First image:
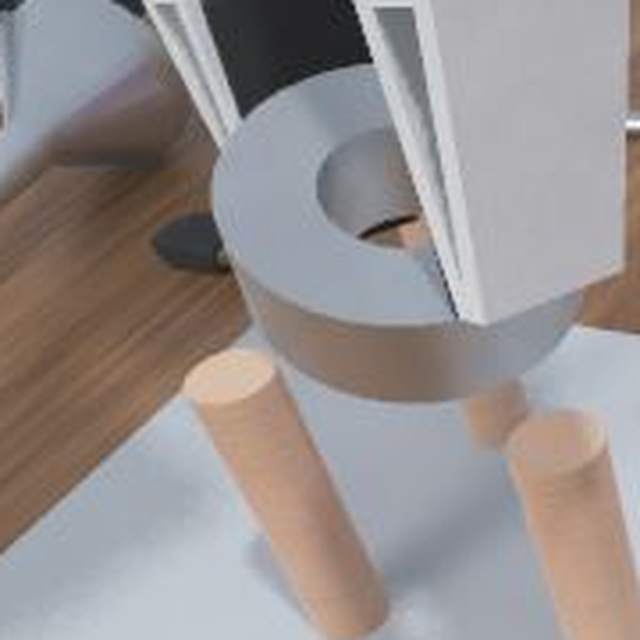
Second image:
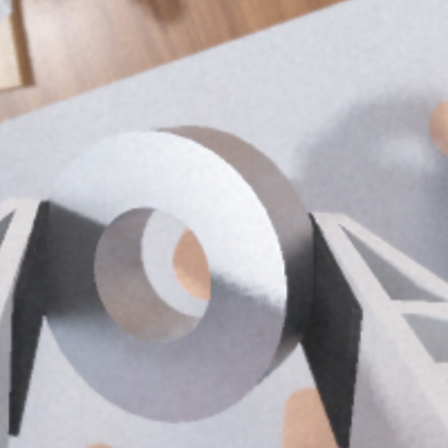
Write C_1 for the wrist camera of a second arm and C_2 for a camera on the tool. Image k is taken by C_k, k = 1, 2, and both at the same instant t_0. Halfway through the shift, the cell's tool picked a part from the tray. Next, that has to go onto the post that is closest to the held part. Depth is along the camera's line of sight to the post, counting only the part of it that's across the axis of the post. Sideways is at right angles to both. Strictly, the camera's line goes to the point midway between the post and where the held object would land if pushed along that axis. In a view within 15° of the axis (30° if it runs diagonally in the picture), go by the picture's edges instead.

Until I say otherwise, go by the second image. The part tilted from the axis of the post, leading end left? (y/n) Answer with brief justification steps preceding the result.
Leading end at (194, 255)
10 mm back along its center line: (159, 270)
If it were straight, that would be at (184, 277)
The difference has a component of 26.0 px left
At about 8.12 px/mm, that's 26.0 / 8.12 = 3.2 mm
Its back end leans asin(3.2 / 10) = 19° that way, so its leading end points right
Answer: No
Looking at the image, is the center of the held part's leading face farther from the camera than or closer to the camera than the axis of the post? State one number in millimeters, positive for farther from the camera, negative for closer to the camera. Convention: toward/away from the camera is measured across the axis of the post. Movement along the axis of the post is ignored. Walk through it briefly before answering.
The second image: leading end at (194, 255), post at (210, 263)
The first image: leading end at (419, 271), post at (555, 441)
Let g be the gap along the axis, d the offset away from the second image's camera, and s the offset to the right in the second image
s ≈ -2.6 mm
In the second image it looks -0.2 mm out along the axis: 0.3 g + 0.95 d + 0.03 s = -0.2
In the first image it looks 20.9 mm out along the axis: 0.78 g + 0.12 d + 0.62 s = 20.9
Solving: g = 30.4 mm, d = -9.7 mm
Answer: -9.7
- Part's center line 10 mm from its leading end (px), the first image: (407, 202)
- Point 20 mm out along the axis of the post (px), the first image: (519, 312)
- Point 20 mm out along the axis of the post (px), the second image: (195, 302)
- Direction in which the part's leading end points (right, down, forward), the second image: [0.49, 0.04, 0.87]
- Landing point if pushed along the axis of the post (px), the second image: (217, 205)
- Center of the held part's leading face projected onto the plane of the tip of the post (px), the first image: (490, 480)
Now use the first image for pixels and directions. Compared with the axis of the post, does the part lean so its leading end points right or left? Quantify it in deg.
Left, 7°
